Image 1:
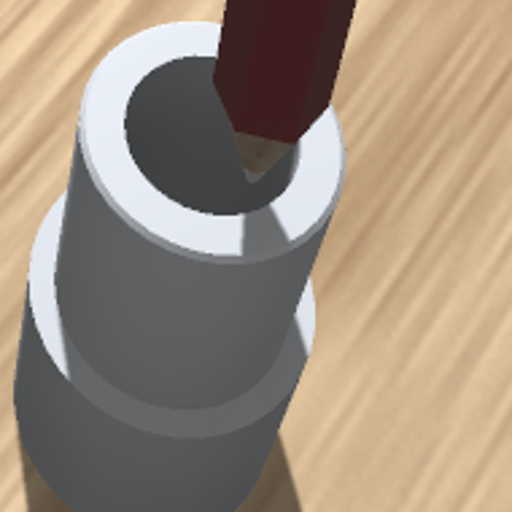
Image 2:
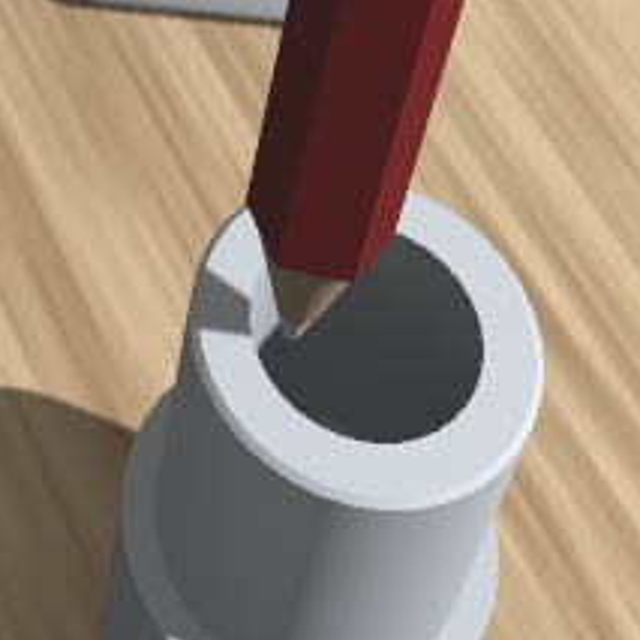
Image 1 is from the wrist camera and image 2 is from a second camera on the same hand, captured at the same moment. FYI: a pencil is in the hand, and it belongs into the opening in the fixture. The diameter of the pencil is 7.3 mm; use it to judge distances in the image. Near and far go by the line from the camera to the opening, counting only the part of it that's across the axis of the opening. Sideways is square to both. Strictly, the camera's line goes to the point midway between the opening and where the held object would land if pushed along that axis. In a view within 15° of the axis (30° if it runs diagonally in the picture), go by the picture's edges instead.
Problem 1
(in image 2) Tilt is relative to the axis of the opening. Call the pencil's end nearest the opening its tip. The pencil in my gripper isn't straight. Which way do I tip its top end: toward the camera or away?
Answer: Toward the camera.
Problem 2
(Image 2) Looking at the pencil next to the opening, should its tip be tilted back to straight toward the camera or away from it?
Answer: Its tip should be tilted back away from the camera.
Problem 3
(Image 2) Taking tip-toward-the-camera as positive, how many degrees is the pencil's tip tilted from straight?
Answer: 3 degrees
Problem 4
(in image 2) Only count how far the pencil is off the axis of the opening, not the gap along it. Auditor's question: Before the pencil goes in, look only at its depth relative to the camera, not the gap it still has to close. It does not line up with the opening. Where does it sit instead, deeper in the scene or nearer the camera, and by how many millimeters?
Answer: Nearer the camera, 1.9 mm
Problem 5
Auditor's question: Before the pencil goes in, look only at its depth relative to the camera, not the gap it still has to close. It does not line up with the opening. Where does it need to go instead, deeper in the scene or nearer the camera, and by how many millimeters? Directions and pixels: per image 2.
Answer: Deeper in the scene, 1.9 mm
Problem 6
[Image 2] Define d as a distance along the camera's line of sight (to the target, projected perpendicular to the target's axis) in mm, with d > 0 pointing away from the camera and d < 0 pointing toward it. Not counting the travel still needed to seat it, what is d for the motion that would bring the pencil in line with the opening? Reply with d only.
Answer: 1.9
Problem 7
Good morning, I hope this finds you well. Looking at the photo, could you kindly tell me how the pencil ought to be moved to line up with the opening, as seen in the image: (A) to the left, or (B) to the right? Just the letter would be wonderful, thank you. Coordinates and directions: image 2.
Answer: B
